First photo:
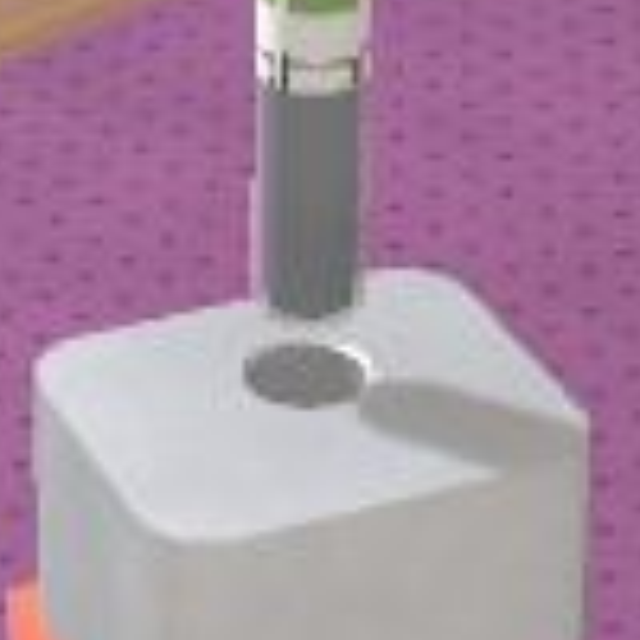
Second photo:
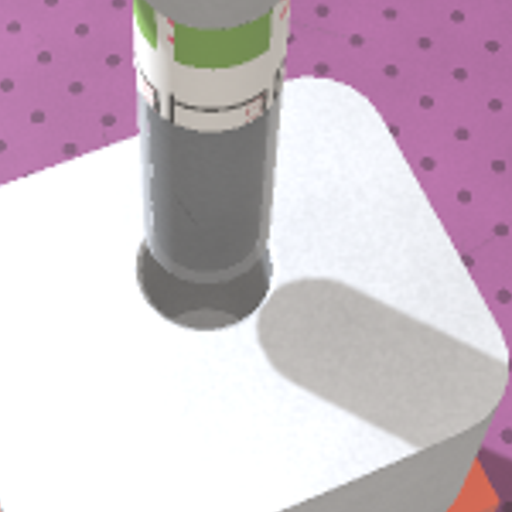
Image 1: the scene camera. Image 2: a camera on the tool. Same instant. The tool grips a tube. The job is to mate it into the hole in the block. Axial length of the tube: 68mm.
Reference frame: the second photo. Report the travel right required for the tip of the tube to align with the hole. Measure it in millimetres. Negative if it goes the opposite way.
0.0
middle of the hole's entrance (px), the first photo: (307, 373)
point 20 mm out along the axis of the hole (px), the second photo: (207, 187)
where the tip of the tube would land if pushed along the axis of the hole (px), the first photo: (307, 376)
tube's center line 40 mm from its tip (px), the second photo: (210, 30)
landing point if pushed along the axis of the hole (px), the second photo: (206, 272)
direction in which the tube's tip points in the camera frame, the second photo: [-0.01, 0.55, 0.83]
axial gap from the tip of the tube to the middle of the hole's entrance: 11.0 mm
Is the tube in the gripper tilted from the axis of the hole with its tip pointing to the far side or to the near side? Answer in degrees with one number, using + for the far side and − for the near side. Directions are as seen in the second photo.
-1
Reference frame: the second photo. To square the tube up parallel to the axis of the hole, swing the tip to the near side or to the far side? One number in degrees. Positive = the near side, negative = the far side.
-1
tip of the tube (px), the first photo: (308, 302)
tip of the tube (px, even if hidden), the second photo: (207, 231)
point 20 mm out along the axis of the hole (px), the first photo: (308, 238)
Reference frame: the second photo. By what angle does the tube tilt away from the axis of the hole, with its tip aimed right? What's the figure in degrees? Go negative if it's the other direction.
0
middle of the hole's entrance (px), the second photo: (206, 266)
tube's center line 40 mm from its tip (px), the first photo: (313, 21)
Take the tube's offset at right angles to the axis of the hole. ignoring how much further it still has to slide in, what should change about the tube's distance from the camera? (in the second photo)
make it farther
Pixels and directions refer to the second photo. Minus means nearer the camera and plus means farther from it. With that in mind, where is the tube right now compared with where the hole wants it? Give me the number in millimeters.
-0.8 mm
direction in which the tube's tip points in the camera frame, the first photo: [0.01, 0.90, 0.44]
